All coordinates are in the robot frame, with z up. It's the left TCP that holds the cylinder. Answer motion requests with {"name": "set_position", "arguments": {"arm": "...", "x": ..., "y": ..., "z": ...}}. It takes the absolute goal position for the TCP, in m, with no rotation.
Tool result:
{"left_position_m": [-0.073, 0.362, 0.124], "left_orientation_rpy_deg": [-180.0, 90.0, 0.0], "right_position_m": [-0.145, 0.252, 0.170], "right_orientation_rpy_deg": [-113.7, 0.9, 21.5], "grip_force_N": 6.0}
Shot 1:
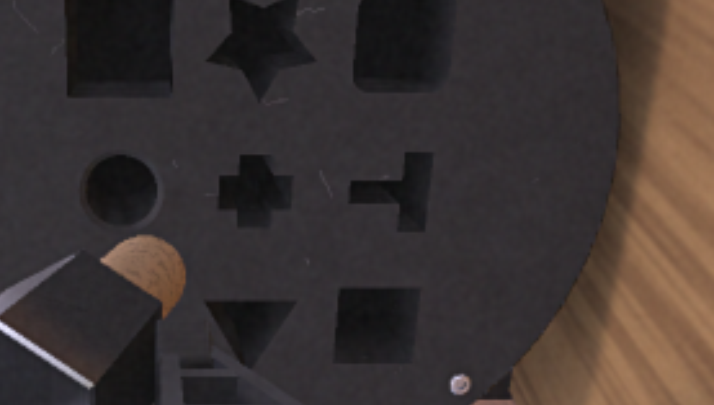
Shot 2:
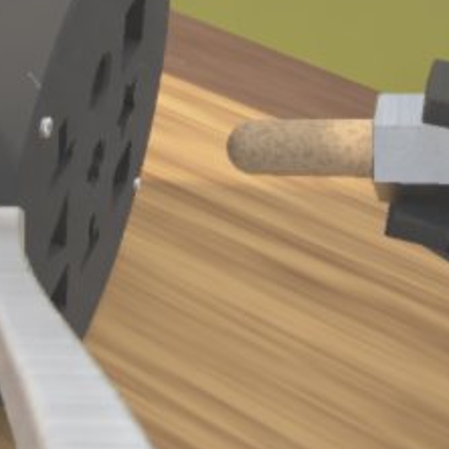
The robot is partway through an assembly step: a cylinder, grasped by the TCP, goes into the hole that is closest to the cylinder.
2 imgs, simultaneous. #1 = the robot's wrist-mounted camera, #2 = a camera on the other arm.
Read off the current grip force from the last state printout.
6.0 N
